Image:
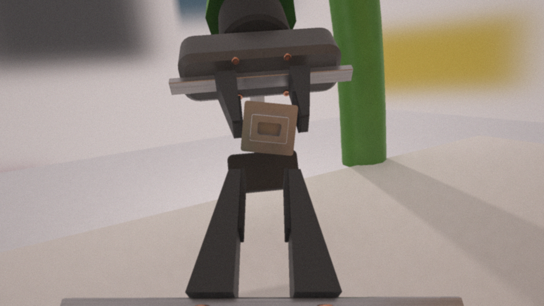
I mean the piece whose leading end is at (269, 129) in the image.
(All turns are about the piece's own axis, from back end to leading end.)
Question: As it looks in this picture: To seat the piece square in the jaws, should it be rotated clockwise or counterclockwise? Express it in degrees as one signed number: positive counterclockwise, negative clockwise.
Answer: 10.4
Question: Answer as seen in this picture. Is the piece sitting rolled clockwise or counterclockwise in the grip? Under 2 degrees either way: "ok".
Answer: Clockwise
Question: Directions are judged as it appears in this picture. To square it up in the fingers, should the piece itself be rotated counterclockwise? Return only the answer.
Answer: Yes
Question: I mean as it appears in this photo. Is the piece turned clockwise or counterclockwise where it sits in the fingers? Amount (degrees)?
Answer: Clockwise, 10.4 degrees
